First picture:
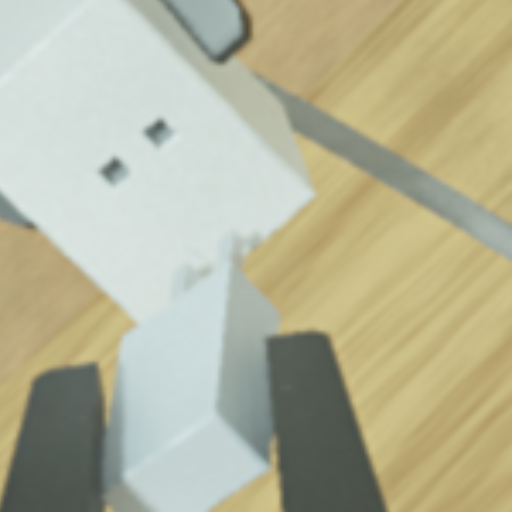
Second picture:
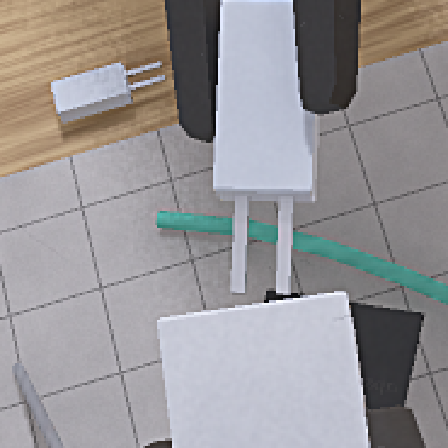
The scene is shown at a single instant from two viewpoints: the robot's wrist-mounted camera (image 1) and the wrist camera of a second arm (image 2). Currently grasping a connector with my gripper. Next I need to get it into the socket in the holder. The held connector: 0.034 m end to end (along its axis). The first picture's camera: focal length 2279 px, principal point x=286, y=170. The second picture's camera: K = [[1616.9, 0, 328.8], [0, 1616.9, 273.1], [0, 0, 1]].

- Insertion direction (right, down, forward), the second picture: [0.14, 0.97, -0.19]
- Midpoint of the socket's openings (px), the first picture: x=137, y=153
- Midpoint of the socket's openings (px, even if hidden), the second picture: x=251, y=324
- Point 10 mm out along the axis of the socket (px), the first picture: x=146, y=198
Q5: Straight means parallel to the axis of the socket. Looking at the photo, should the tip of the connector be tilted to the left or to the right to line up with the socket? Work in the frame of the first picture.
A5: To the left.
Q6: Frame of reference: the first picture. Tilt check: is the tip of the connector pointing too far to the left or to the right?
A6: right
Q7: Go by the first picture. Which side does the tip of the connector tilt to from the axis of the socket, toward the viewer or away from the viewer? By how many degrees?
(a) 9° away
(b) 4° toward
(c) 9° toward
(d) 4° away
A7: b
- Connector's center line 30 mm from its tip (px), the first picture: x=185, y=455
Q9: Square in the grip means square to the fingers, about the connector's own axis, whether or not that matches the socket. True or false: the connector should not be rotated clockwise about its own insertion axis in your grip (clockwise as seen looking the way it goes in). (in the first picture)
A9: False
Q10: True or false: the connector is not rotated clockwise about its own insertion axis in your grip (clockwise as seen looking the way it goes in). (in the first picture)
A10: True
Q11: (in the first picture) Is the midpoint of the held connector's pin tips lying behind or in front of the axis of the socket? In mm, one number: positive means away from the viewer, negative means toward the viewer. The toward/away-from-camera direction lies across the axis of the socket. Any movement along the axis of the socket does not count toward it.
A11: 8
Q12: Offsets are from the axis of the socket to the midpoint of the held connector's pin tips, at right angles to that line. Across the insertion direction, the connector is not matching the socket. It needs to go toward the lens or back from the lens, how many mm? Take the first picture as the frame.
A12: Toward the lens, 8 mm.
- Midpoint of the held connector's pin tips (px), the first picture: x=209, y=255
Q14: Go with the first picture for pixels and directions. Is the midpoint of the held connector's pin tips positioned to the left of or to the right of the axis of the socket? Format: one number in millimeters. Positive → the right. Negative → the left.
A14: 4
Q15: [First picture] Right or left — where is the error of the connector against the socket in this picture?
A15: Right
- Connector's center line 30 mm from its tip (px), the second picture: x=271, y=36
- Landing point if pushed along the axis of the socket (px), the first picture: x=203, y=233
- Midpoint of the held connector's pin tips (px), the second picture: x=260, y=293
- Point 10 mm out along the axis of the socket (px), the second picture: x=239, y=234
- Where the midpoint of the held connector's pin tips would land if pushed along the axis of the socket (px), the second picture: x=266, y=336
